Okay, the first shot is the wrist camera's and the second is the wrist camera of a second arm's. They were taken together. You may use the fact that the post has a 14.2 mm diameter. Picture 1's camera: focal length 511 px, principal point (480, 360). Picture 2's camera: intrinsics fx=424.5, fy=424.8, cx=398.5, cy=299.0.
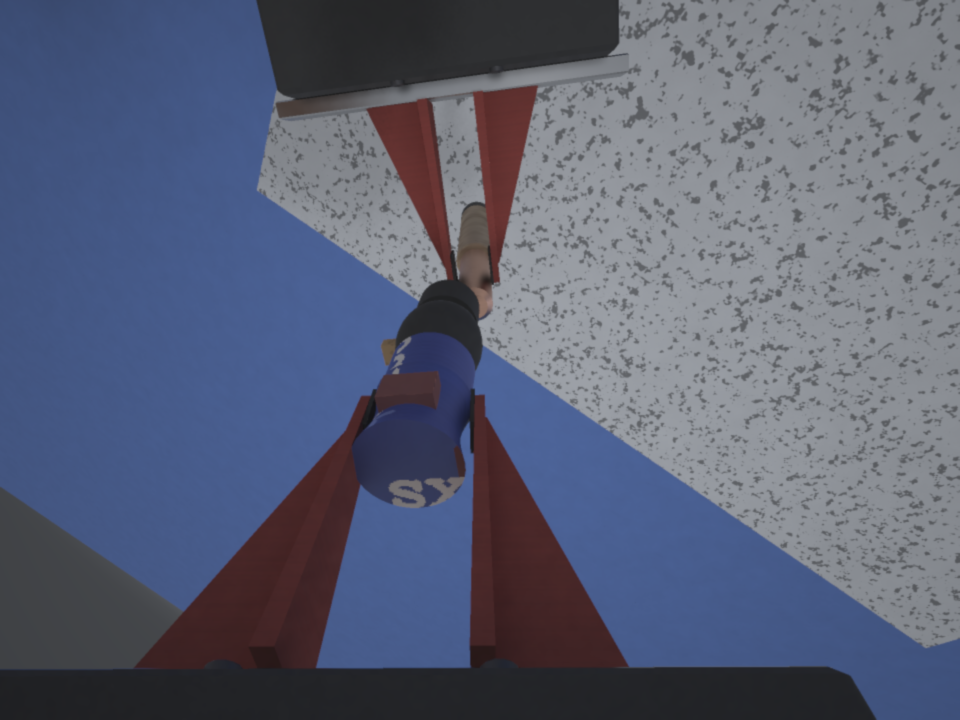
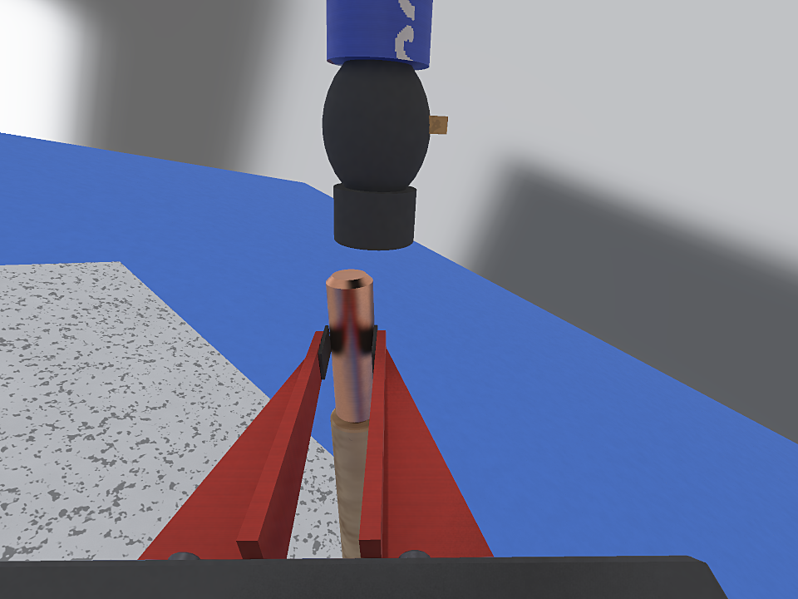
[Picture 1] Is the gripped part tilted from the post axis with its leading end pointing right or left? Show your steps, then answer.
Leading end at (449, 307)
50 mm back along its center line: (429, 383)
If it were straight, that would be at (439, 383)
The difference has a component of 10.4 px left
At about 3.65 px/mm, that's 10.4 / 3.65 = 2.8 mm
Its rear end leans asin(2.8 / 50) = 3° that way, so its leading end points right
Answer: Right
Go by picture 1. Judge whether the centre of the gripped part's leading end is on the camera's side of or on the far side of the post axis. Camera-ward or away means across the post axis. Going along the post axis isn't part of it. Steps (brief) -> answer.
Picture 1: leading end at (449, 307), post at (474, 306)
Picture 2: leading end at (374, 239), post at (349, 274)
Let g be the gap along the axis, d the offset away from picture 1's camera, and s the offset to the right in picture 1
s ≈ -9.2 mm
In picture 1 it looks 0.6 mm out along the axis: 0.41 g + 0.91 d + 0.05 s = 0.6
In picture 2 it looks 9.2 mm out along the axis: 0.95 g + 0.3 d + 0.1 s = 9.2
Solving: g = 12.0 mm, d = -4.2 mm
Answer: Camera's side
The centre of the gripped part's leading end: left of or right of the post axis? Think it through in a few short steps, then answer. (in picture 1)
Leading end at (449, 307), post at (474, 306)
Gap along the axis ≈ 12.0 mm
Pushed straight on, it lands at (451, 294)
Its miss has a component of 24.2 px left
Scale that way ≈ 2.62 px/mm
Offset = 24.2 / 2.62 = 9.2 mm
Answer: Left
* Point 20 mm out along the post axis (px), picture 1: (473, 330)
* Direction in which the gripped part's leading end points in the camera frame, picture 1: [0.06, -0.50, 0.86]
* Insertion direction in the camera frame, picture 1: [0.00, -0.50, 0.86]
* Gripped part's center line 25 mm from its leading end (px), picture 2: (376, 143)
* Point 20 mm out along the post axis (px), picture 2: (345, 207)
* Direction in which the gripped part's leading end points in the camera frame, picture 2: [-0.05, 0.92, 0.38]
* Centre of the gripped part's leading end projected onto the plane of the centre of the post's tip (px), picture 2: (375, 281)
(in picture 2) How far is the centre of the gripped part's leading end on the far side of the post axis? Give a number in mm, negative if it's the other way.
-6.8
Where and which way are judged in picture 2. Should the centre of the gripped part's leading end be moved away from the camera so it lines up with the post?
Yes
